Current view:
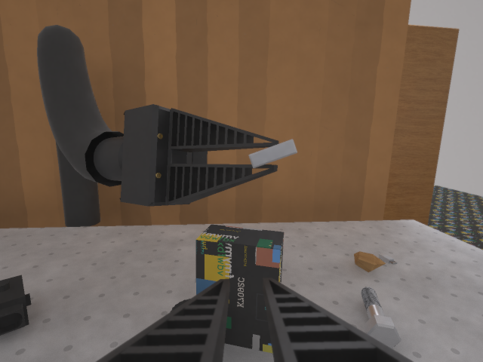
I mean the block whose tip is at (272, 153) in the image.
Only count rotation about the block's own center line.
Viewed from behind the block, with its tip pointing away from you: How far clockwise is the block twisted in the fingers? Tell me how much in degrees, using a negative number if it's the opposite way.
22
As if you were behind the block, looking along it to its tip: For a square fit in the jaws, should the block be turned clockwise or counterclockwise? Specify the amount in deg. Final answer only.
Counterclockwise, 22°
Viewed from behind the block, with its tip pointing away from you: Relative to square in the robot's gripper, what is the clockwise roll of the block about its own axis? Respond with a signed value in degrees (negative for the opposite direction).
22
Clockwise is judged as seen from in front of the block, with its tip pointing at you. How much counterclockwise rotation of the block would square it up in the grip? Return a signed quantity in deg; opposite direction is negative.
-22
